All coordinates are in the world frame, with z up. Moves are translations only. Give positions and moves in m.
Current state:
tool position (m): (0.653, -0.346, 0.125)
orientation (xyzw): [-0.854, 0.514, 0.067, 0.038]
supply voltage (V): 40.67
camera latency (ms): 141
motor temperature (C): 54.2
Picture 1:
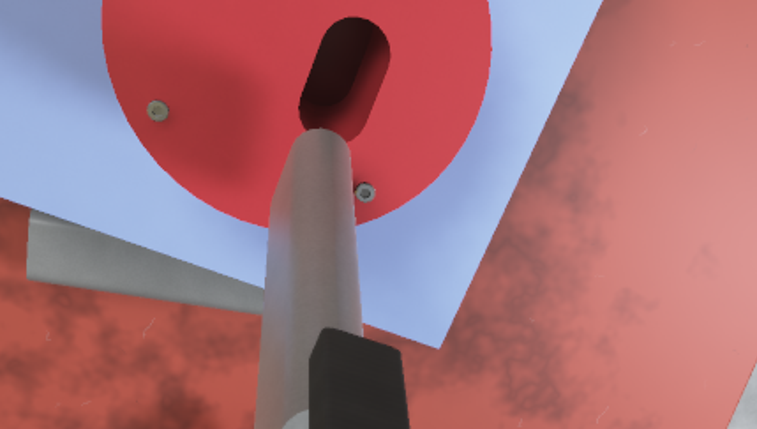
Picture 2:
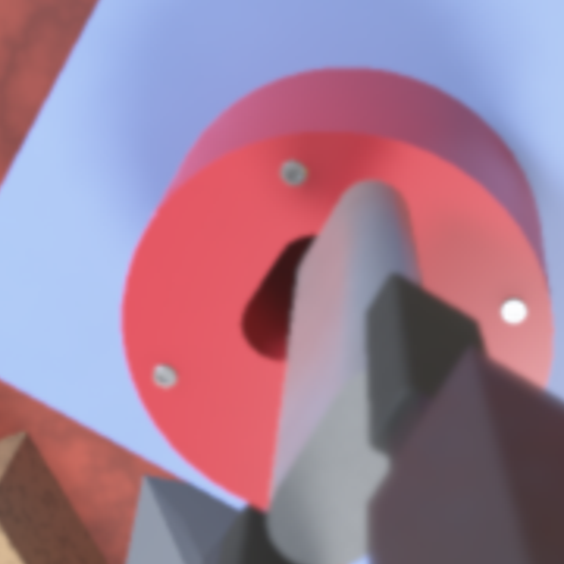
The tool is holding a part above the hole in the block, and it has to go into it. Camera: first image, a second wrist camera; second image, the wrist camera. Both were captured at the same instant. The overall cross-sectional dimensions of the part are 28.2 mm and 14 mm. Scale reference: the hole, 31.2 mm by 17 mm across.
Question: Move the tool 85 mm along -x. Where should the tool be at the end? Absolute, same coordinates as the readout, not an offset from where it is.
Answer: (0.568, -0.346, 0.125)
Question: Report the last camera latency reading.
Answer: 141 ms
